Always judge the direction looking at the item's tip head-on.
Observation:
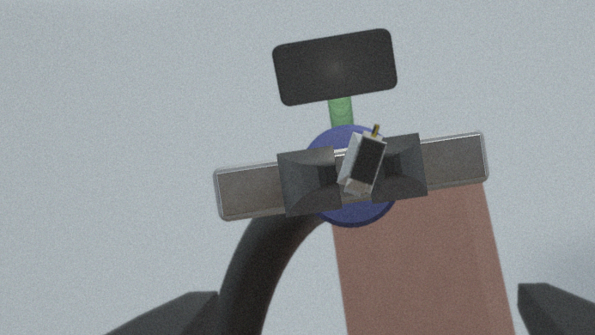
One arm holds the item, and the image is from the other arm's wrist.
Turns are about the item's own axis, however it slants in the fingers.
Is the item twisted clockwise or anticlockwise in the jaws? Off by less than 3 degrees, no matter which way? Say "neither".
Clockwise
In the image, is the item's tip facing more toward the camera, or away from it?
Toward
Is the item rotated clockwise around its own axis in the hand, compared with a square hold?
Yes
